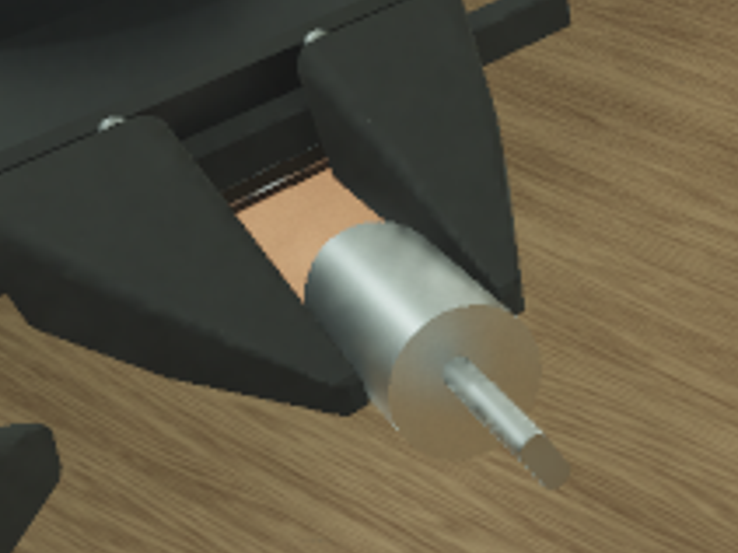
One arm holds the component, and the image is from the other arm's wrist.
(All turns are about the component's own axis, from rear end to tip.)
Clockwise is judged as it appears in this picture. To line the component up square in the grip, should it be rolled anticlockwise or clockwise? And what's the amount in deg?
clockwise, 16°
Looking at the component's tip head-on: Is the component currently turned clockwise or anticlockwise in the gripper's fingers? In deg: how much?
anticlockwise, 16°
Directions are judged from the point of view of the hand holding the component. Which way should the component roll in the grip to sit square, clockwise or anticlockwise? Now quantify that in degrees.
anticlockwise, 16°
